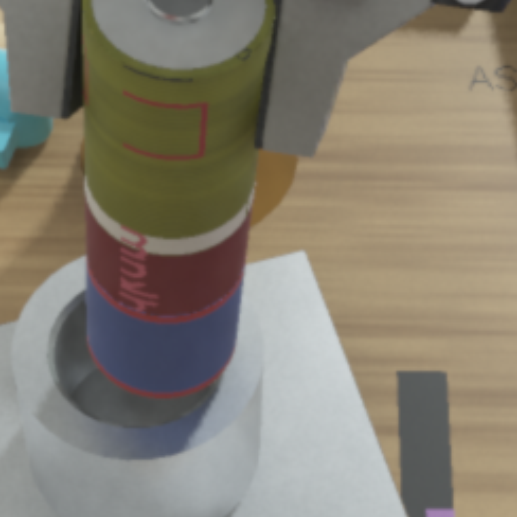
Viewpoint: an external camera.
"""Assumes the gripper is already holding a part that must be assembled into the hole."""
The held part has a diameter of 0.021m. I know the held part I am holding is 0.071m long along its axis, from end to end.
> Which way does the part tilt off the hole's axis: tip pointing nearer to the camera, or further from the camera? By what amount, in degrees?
0.8 degrees further
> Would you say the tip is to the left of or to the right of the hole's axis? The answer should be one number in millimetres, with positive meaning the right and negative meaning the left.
3
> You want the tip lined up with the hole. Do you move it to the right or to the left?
Left
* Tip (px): (161, 334)
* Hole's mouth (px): (137, 349)
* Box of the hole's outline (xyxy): [53, 279, 221, 422]
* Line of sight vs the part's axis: 31.3 degrees
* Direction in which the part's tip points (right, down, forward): [-0.06, 0.50, 0.86]
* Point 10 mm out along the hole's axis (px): (135, 310)
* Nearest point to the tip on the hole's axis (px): (137, 336)
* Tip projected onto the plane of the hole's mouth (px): (162, 346)
